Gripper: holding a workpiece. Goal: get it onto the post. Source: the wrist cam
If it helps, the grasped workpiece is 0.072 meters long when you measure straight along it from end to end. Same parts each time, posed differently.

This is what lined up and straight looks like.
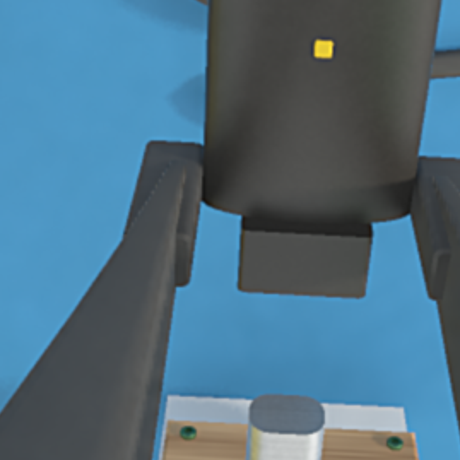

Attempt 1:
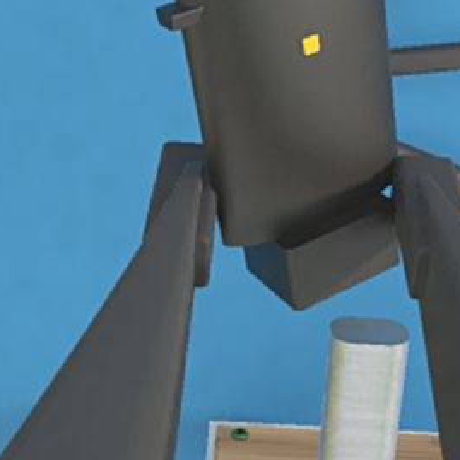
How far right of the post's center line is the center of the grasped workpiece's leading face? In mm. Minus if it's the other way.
-8
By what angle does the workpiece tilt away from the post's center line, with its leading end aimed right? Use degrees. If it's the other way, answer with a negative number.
10
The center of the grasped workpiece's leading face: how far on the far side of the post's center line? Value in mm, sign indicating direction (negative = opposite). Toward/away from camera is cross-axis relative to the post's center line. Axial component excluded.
-7
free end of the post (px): (369, 330)
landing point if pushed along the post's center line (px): (315, 345)

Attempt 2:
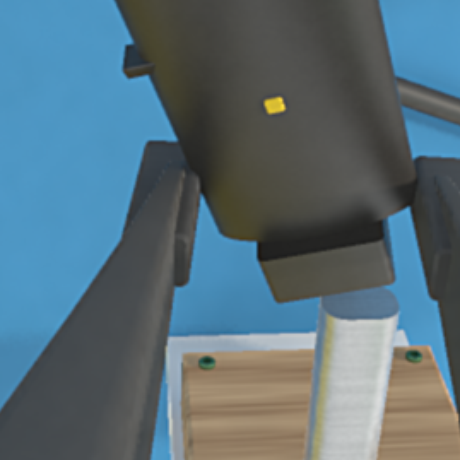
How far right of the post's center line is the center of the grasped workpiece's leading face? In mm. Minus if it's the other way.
-5
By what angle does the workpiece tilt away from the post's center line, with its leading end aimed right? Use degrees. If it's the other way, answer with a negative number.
15
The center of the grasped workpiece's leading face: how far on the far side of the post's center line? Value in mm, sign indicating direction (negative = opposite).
-3
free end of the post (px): (359, 302)
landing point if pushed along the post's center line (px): (326, 308)

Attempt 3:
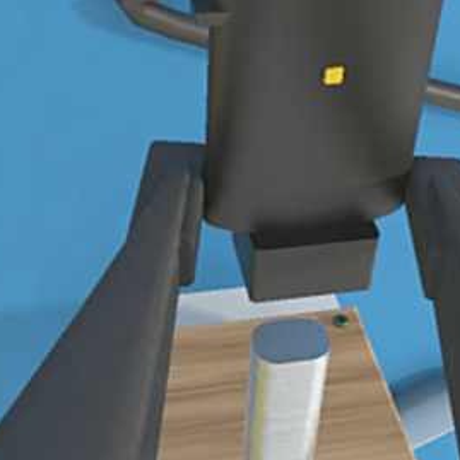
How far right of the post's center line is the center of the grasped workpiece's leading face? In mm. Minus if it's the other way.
0
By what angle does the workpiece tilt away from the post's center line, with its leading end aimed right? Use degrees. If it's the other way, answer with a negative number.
0
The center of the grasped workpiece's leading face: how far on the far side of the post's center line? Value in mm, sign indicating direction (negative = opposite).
0
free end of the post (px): (290, 340)
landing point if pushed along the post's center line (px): (290, 340)

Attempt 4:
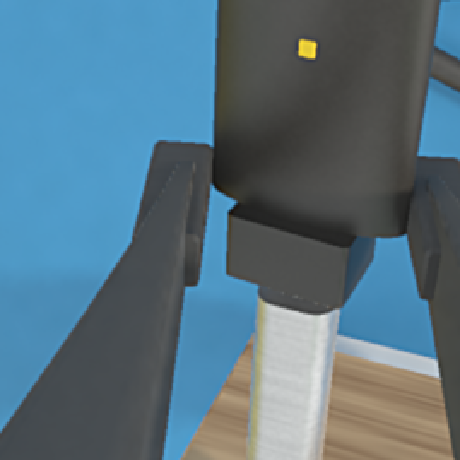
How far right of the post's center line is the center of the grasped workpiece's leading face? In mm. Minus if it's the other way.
0
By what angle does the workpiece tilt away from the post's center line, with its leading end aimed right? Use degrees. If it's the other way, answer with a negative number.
0
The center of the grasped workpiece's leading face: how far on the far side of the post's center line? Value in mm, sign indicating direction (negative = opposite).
0
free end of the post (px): (299, 292)
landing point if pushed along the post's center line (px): (298, 292)

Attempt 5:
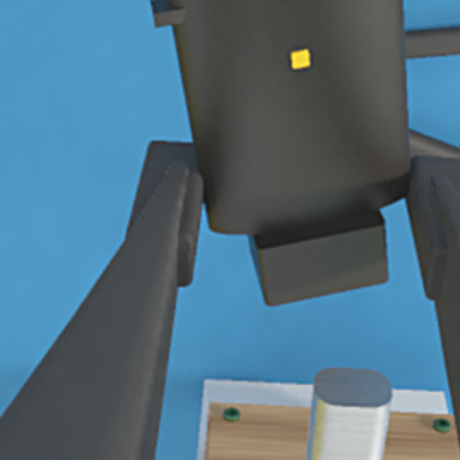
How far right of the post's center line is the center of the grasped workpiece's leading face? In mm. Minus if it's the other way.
-8
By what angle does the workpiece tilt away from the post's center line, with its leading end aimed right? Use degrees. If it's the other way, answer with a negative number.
9
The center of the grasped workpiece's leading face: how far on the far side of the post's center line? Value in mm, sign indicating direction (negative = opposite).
1
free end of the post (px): (352, 387)
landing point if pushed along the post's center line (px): (306, 376)

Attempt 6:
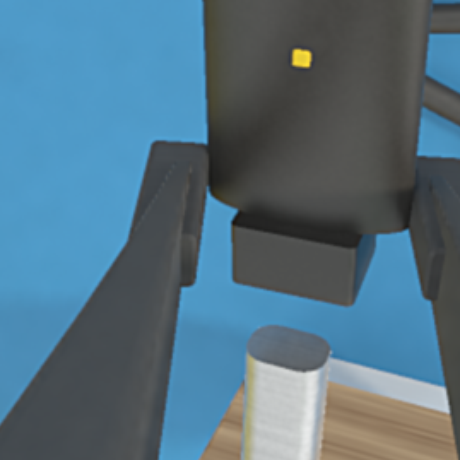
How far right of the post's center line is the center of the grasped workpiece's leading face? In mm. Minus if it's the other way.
2
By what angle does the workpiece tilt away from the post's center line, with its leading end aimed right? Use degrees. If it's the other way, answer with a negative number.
2
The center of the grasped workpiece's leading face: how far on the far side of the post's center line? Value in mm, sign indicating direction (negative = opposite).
5
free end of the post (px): (288, 347)
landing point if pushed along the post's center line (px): (300, 326)
